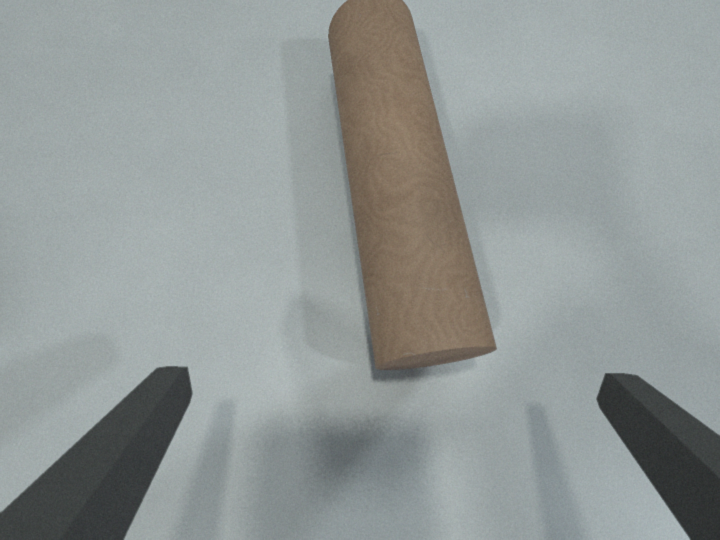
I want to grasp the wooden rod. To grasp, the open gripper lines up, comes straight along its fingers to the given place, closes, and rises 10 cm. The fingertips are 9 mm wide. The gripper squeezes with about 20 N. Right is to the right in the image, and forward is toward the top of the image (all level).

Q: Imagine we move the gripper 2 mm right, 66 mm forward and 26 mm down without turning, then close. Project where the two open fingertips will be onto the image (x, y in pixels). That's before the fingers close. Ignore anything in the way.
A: (256, 185) and (518, 191)

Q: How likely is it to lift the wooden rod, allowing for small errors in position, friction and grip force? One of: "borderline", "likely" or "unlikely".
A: likely

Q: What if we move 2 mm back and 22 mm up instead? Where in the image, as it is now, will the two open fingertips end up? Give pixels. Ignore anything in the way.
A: (137, 379) and (681, 387)
